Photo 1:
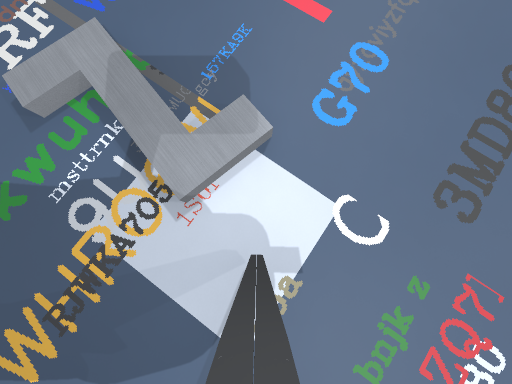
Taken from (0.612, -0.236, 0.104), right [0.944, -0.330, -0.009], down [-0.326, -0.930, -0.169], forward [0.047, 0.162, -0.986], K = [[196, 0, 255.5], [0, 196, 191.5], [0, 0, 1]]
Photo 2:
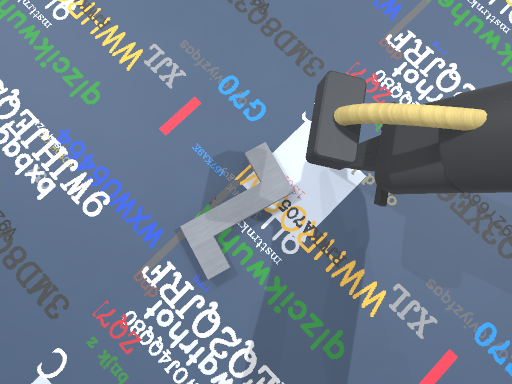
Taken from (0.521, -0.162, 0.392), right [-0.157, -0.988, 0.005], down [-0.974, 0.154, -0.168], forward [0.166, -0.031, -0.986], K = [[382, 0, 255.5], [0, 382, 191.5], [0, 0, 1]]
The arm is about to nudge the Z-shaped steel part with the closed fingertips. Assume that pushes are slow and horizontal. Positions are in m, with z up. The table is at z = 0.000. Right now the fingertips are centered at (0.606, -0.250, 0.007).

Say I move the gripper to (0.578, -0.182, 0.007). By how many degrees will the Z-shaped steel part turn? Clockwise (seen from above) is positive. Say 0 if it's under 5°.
0

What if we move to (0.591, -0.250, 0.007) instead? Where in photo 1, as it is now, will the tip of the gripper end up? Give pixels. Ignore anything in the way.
(227, 269)
